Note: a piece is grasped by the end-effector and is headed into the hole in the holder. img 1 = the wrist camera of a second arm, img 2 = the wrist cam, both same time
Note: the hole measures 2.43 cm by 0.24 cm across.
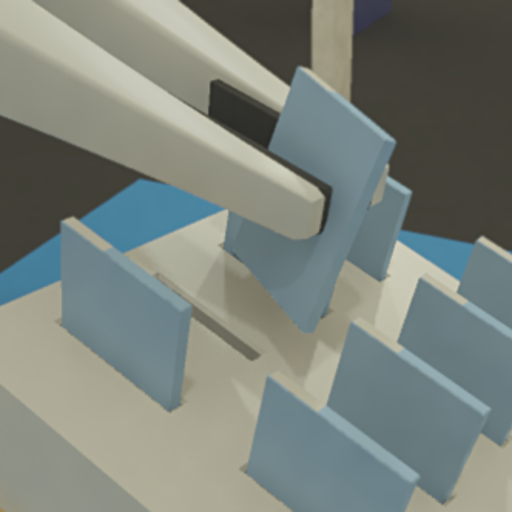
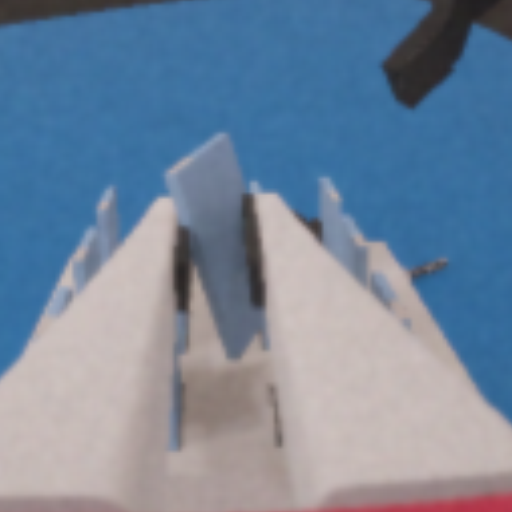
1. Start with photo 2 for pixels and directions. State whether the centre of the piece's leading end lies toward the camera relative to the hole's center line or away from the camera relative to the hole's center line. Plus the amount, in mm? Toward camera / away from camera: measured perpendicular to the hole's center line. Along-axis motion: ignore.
10 mm away

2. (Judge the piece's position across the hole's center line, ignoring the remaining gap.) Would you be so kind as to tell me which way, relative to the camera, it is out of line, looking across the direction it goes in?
Away from the camera

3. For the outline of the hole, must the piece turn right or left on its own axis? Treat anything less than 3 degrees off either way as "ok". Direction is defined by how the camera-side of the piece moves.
right

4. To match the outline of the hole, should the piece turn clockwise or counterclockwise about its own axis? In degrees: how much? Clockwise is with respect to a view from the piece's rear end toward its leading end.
21 degrees counterclockwise

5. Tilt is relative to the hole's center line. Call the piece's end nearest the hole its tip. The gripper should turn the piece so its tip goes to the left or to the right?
So the tip goes to the left.

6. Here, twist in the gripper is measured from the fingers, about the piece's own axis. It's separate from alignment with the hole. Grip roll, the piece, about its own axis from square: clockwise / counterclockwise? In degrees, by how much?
21 degrees clockwise

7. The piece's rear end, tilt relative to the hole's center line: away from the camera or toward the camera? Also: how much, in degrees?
1 degree toward
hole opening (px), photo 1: [204, 315]
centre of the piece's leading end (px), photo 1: [270, 290]
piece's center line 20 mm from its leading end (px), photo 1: [315, 177]
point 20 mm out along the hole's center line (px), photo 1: [217, 217]
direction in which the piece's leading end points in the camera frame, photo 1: [-0.41, 0.79, 0.46]
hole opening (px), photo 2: [281, 410]
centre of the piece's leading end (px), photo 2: [256, 329]
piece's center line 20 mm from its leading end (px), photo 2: [220, 220]
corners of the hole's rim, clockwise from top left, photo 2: [269, 381], [283, 380], [294, 444], [278, 445]
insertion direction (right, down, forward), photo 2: [0.04, 0.98, 0.20]
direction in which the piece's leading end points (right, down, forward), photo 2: [0.31, 0.93, 0.19]
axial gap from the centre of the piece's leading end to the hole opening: 11 mm
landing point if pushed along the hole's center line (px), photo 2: [258, 387]
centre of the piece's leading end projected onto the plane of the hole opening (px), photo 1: [260, 339]
